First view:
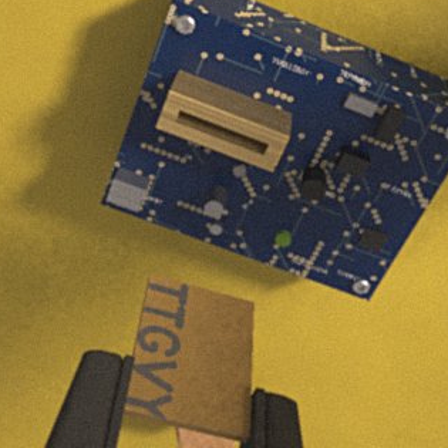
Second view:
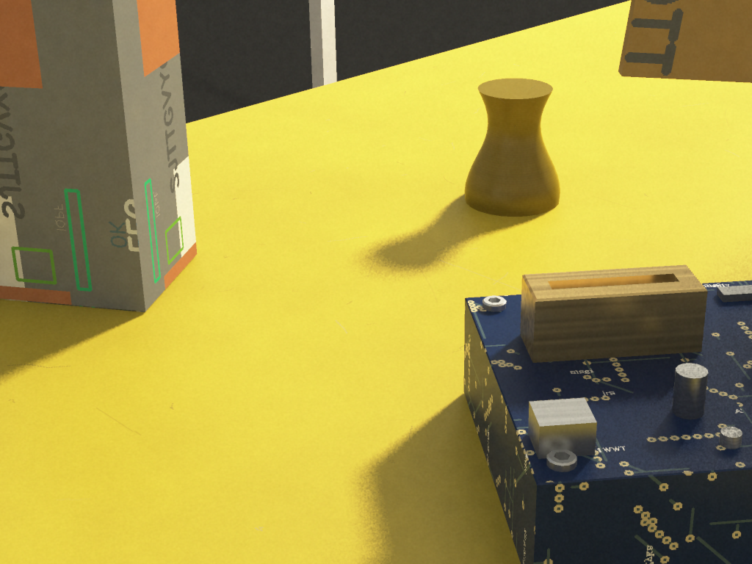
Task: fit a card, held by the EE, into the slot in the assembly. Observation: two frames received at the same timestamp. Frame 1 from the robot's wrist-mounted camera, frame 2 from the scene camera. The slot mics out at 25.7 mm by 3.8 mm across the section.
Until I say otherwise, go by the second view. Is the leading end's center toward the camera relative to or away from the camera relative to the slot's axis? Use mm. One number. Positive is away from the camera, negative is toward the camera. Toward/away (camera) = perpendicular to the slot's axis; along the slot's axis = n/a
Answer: -11
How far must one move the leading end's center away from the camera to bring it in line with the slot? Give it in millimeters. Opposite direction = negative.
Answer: +11
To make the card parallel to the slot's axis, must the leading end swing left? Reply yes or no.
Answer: no
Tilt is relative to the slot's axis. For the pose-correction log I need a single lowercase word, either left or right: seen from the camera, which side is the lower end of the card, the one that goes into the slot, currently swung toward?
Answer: left
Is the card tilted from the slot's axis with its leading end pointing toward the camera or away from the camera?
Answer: away
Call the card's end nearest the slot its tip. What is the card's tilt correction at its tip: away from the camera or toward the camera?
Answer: The tip needs 2° toward the camera.
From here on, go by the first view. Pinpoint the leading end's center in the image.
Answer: (202, 290)
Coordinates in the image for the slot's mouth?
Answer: (222, 133)
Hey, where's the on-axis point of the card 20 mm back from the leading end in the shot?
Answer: (192, 369)
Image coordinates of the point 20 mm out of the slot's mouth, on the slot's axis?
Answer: (211, 173)
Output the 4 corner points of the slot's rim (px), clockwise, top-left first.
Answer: (179, 110), (269, 144), (264, 155), (175, 121)
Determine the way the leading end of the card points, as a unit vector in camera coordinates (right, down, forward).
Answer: [0.00, -0.53, 0.85]
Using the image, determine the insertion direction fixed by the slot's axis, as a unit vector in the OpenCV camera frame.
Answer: [0.06, -0.44, 0.90]
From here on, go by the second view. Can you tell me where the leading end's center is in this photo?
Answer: (686, 78)
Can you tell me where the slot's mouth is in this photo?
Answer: (613, 281)
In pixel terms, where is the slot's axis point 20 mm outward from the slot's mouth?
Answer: (619, 186)
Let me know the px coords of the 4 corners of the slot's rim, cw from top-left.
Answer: (547, 281), (673, 273), (679, 281), (552, 289)
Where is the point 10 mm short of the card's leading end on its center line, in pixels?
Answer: (697, 22)
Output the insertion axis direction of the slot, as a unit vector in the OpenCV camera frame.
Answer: [0.02, 0.91, 0.42]
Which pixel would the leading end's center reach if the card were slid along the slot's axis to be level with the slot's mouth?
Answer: (665, 308)
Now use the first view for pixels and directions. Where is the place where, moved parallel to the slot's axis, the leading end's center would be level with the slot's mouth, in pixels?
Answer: (227, 179)
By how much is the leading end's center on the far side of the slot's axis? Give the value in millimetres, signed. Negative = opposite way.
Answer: +14
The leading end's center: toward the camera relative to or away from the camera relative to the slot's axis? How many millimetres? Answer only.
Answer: 14 mm away
